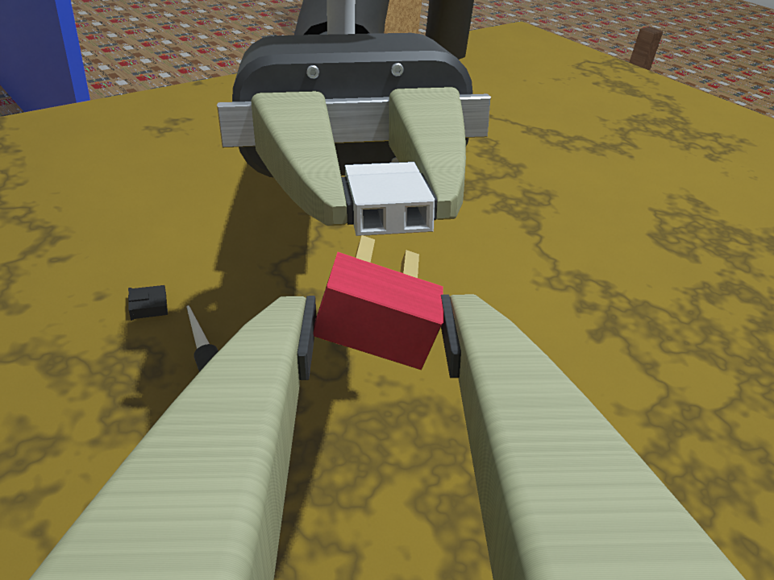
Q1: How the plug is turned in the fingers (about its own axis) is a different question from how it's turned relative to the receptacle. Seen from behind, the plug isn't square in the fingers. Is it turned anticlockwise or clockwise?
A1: clockwise

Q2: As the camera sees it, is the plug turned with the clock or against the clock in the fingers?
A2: with

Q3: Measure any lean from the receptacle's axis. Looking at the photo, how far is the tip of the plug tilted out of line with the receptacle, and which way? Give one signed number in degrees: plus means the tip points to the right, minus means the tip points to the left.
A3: 12°

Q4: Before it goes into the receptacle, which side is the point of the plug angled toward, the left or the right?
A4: It's angled toward the right.

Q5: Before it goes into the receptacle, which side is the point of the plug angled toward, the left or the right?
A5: It's angled toward the right.

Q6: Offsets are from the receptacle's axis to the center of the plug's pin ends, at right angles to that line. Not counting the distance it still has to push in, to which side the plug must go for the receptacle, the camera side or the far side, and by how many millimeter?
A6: To the camera side, 2.3 mm.

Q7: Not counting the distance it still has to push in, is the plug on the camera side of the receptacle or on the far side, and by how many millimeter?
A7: On the far side, 2.3 mm.

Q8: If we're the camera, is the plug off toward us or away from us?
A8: away from us

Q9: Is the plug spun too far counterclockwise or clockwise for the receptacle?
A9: Clockwise

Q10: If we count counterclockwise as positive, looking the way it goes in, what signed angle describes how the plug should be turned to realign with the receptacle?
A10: 18°

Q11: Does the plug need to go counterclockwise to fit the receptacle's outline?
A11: Yes

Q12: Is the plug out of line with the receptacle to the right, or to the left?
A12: left
